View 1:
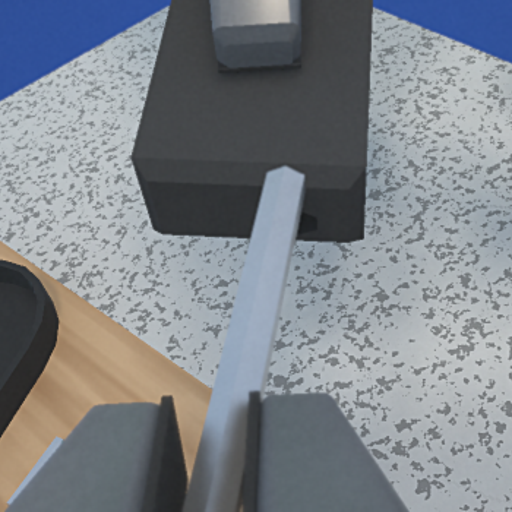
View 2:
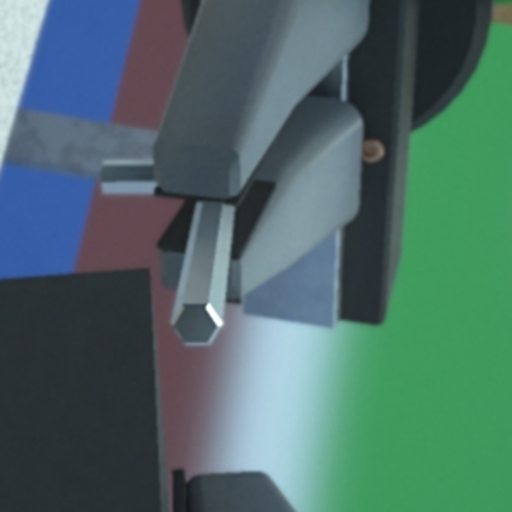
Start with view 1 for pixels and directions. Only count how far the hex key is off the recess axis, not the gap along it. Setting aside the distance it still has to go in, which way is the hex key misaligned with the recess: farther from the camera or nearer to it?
Nearer
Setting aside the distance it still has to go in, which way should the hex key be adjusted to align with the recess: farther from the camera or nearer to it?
Farther
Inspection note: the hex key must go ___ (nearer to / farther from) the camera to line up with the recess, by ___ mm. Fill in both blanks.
Farther from, 15 mm
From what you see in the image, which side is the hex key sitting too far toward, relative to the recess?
The left
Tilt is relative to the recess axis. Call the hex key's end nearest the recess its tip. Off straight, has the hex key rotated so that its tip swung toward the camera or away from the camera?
Away from the camera
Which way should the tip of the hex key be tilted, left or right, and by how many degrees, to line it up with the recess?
Left, 5 degrees
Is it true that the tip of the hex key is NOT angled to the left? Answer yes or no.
yes
